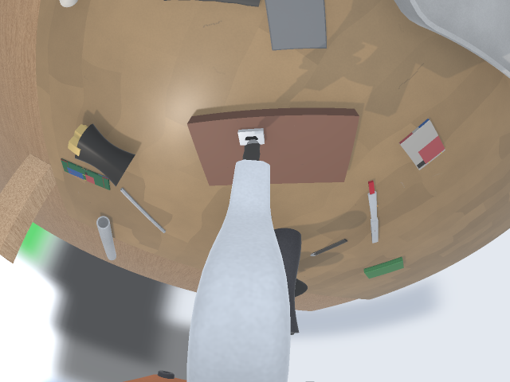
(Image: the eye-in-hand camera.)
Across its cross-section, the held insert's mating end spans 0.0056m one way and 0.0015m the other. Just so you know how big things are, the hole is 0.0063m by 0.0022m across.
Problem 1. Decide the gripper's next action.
Tilt the held insert's rear end 10° farther from the camera, pivoting on its tip. Roll it 4° clockwise, as seen from its rear end. Move the held insert 0.8 mm left and 1.4 mm farther from the camera. Then slide it straight in.

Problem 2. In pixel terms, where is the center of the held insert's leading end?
(252, 140)

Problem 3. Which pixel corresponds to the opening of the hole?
(251, 138)

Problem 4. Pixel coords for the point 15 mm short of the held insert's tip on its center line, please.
(251, 156)

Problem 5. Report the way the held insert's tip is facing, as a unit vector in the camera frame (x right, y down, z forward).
[0.03, -0.63, 0.77]

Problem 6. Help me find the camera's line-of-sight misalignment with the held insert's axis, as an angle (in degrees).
26°

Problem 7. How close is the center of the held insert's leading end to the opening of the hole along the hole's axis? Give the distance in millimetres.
3.4 mm

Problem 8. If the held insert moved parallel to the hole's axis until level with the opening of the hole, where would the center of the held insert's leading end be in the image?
(253, 136)

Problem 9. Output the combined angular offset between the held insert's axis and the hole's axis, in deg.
10°

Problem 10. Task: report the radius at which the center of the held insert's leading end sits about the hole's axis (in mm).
1.6 mm
